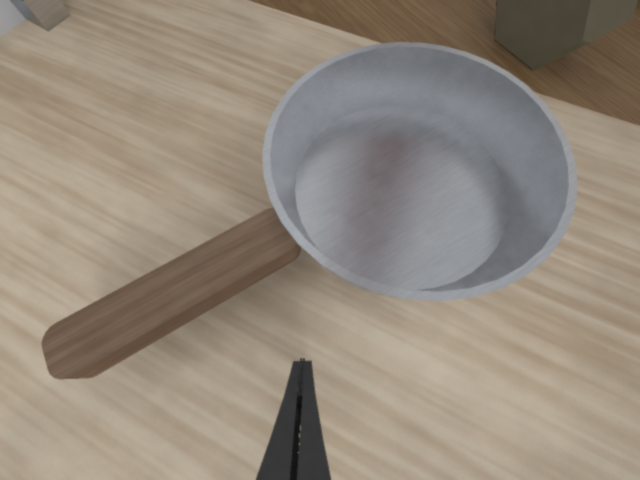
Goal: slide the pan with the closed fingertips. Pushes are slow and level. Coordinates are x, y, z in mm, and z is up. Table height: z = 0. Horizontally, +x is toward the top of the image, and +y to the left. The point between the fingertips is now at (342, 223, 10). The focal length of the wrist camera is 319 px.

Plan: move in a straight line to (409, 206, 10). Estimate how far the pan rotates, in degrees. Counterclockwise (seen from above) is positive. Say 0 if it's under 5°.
-9
